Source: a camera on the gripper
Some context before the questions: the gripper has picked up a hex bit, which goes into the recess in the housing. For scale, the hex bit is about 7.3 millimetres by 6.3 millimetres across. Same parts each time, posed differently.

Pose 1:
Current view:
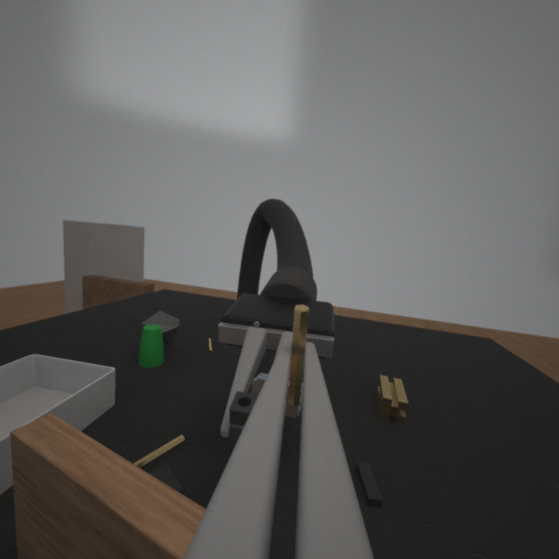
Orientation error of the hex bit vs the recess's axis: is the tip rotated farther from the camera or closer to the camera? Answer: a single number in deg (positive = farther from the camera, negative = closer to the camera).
2
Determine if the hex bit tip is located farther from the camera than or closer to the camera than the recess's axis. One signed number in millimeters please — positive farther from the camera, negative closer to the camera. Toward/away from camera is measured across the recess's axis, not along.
-0.3
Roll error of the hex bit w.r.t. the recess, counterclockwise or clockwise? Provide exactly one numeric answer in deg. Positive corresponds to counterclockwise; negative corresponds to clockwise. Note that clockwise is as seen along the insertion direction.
-1
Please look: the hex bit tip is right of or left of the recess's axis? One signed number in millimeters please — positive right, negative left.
26.8
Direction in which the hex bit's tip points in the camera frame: [-0.04, 0.93, 0.36]

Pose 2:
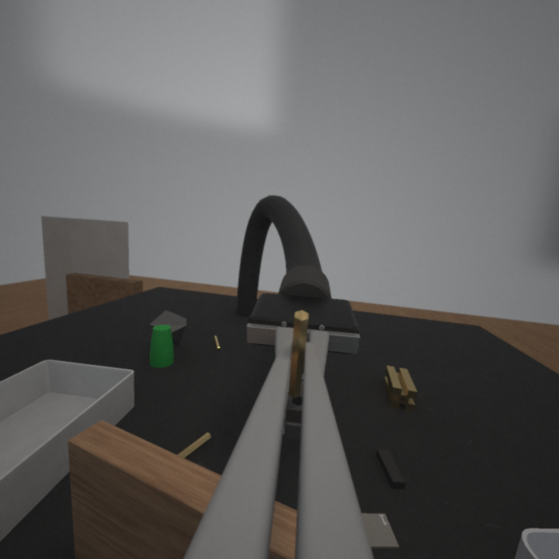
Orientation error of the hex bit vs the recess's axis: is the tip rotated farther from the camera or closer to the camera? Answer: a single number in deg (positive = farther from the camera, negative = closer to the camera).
12
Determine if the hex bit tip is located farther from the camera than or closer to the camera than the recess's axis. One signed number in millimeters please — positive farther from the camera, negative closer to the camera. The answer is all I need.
-1.8
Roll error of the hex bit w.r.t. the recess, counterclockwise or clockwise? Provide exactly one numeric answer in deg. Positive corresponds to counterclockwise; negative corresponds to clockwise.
0
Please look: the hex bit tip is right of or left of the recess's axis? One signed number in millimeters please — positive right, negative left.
-2.6
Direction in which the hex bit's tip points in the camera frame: [-0.03, 0.84, 0.54]

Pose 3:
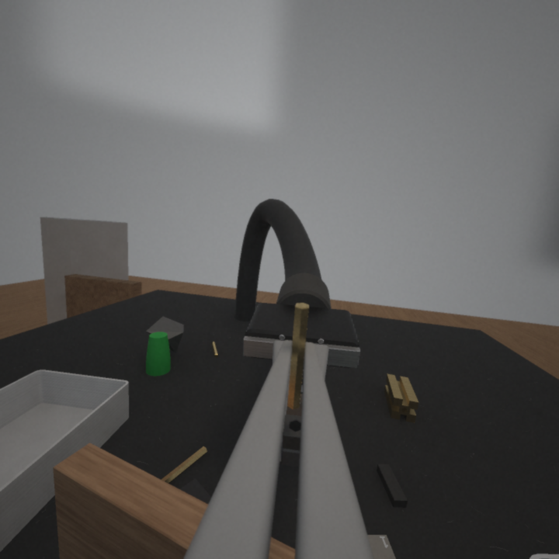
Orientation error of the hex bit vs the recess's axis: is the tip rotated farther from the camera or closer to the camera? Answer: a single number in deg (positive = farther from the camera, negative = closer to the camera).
-4
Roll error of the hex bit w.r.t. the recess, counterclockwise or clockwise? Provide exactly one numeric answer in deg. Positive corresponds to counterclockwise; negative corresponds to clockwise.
-3
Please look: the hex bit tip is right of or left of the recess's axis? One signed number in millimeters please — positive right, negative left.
-2.0
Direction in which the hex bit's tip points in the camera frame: [-0.06, 0.96, 0.29]

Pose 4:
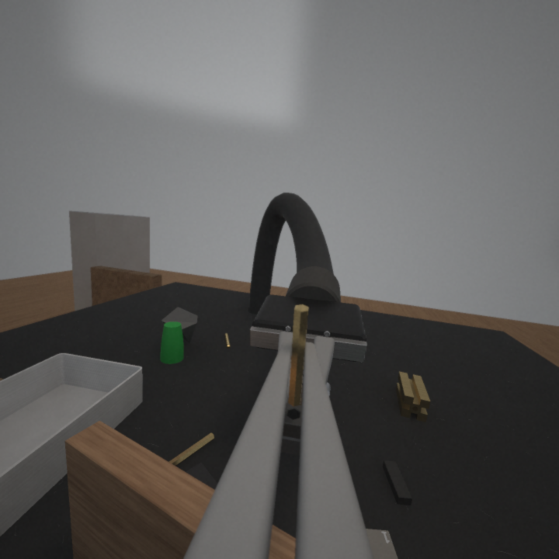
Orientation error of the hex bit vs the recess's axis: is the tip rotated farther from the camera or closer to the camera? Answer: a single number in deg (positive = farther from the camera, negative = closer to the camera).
0
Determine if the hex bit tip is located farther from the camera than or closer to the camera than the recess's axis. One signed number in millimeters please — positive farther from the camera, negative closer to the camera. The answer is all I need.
0.1
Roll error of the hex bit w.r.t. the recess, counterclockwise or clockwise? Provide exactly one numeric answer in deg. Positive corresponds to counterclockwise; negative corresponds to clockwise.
0
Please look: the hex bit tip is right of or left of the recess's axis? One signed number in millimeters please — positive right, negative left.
-0.1
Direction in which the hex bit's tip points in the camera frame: [-0.04, 0.93, 0.36]

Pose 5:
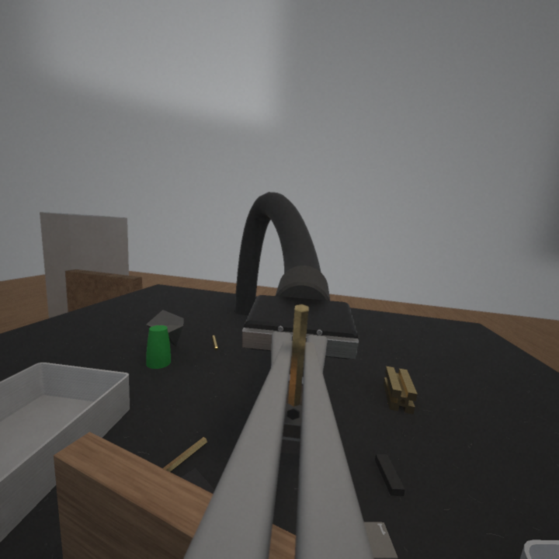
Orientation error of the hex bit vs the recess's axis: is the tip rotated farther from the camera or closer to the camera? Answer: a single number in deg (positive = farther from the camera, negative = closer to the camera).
0
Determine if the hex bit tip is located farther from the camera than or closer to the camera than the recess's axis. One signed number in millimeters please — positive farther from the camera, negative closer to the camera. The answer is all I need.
0.0
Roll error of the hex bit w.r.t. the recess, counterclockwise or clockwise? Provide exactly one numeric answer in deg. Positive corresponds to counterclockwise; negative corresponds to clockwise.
0
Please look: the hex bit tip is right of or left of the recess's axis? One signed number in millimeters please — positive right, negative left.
0.0
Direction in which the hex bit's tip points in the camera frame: [-0.04, 0.93, 0.36]

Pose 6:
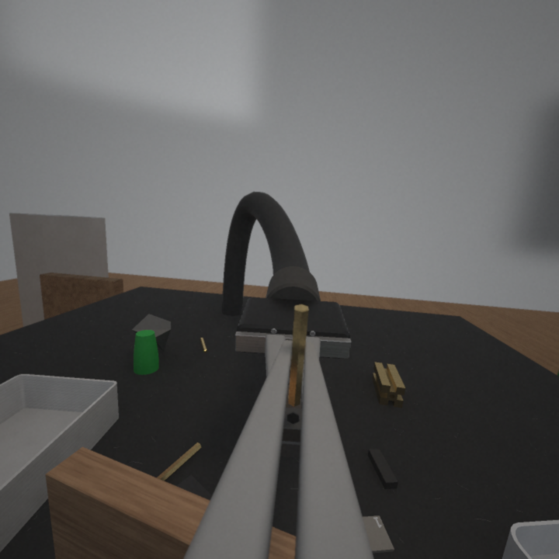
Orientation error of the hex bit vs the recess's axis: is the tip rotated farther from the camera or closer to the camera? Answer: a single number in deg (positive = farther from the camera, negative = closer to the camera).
0
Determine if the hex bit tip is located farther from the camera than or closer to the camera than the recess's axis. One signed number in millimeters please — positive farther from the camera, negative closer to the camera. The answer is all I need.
-0.1
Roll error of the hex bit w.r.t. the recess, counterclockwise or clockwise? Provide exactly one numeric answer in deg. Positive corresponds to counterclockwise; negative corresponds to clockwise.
0
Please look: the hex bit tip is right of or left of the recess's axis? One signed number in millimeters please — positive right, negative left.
-0.1
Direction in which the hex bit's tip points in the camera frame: [-0.04, 0.93, 0.36]
